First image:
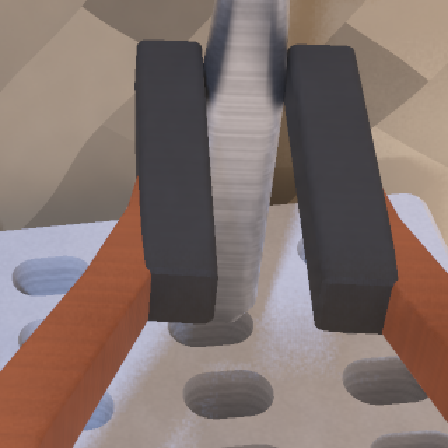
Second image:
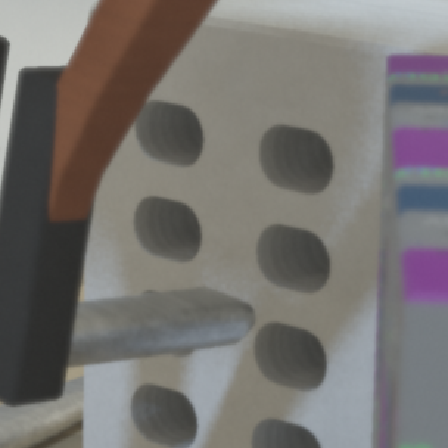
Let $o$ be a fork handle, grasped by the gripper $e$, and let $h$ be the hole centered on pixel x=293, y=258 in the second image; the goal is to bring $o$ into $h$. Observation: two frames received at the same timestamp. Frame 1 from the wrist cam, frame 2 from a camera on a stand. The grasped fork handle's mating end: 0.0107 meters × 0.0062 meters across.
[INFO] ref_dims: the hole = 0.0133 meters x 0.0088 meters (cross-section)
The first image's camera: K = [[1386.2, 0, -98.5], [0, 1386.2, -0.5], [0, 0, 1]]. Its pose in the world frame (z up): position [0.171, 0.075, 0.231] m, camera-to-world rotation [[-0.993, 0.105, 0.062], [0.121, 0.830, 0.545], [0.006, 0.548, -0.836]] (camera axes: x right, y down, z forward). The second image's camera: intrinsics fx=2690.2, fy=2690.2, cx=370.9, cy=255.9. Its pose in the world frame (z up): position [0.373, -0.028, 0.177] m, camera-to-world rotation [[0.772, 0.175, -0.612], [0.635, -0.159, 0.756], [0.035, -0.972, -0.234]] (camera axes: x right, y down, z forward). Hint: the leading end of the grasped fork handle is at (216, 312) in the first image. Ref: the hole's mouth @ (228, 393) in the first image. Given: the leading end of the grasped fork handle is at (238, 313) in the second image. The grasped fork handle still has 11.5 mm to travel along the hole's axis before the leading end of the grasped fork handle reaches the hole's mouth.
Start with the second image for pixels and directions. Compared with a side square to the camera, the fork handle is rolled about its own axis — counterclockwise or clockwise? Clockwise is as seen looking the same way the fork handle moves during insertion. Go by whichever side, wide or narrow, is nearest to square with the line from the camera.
Clockwise
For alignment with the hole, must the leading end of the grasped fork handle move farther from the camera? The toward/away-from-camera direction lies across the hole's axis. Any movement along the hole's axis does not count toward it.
No
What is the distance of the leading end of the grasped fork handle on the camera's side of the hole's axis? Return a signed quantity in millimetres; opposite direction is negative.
-1
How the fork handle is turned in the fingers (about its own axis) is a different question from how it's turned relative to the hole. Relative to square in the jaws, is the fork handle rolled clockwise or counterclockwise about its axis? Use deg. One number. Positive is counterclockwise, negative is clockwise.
0
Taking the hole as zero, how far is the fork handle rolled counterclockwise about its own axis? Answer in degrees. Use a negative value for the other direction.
-8
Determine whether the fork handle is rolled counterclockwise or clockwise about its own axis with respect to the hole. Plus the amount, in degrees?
Clockwise, 8°
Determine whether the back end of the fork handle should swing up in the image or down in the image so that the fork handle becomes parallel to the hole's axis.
Down
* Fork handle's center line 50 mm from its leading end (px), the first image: (246, 50)
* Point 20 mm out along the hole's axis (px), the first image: (229, 297)
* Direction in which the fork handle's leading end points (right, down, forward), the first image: [0.06, 0.79, 0.61]
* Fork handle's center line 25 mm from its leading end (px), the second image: (97, 331)
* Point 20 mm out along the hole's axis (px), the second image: (191, 283)
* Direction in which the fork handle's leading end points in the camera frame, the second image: [0.67, -0.08, 0.73]
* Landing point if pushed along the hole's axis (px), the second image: (295, 298)
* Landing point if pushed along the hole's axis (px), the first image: (216, 366)
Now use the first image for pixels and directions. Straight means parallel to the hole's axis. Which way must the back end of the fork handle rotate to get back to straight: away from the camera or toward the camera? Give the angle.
Away from the camera, 4°
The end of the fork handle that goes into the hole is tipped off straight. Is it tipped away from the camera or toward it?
away
